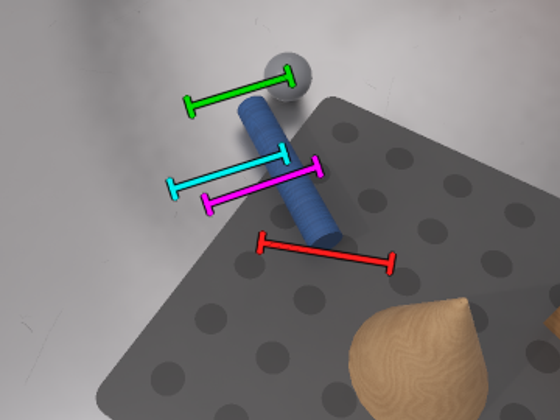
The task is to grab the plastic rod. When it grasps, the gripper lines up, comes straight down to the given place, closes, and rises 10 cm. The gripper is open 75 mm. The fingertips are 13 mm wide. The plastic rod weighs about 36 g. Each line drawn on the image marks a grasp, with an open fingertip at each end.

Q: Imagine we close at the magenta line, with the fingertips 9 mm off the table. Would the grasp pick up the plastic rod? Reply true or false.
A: true
